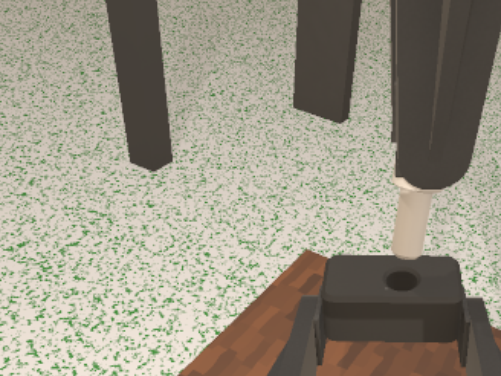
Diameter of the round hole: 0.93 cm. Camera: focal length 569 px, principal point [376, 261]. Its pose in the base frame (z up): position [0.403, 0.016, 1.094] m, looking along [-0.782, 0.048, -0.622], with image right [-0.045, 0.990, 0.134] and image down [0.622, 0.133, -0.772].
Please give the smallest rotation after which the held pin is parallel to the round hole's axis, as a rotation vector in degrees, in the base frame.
[8, 18, 3]

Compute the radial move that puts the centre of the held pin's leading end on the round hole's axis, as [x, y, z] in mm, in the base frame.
[-1.2, -0.9, -0.1]

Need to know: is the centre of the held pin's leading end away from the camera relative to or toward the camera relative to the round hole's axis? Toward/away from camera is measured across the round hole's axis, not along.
toward

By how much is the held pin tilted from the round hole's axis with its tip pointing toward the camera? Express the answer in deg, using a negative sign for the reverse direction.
+18

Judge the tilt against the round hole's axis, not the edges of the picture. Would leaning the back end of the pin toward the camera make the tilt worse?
No

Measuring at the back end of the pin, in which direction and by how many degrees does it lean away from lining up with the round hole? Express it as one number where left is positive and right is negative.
-8°

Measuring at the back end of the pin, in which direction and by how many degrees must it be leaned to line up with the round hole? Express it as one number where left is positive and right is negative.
+8°

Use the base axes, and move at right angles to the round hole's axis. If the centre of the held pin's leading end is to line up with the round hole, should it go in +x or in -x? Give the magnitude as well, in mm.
-x, 1 mm
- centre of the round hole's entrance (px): [401, 278]
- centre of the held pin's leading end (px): [405, 255]
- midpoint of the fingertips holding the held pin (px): [425, 158]
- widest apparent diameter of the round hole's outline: 32 px
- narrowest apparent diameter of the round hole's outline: 20 px
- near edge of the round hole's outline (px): [401, 288]
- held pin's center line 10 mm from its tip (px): [411, 222]
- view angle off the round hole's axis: 50 degrees
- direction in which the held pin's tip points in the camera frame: [-0.14, 0.93, 0.35]
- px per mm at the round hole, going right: 3.4

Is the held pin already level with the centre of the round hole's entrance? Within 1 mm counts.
no
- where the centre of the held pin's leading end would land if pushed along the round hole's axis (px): [404, 281]
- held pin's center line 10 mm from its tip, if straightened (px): [406, 226]
